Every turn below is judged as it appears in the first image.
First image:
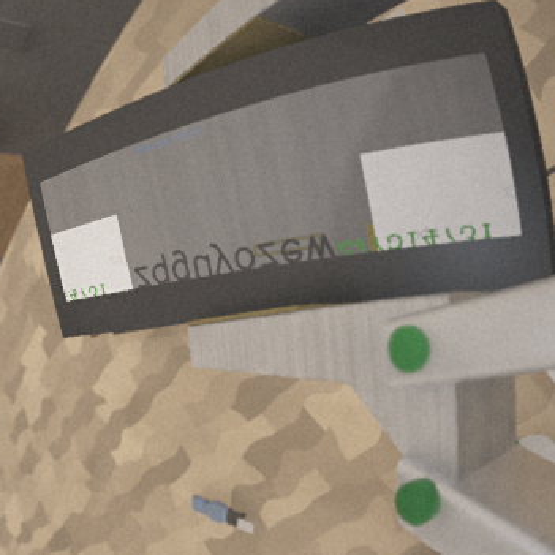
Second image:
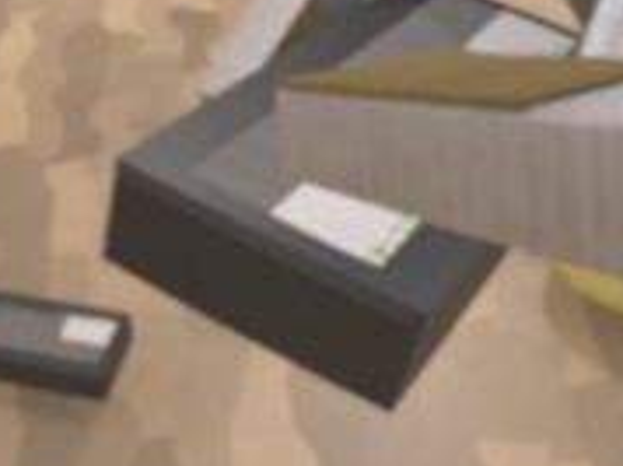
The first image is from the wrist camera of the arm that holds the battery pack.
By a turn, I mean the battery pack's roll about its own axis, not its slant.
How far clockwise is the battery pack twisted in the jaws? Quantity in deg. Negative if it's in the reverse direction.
-12
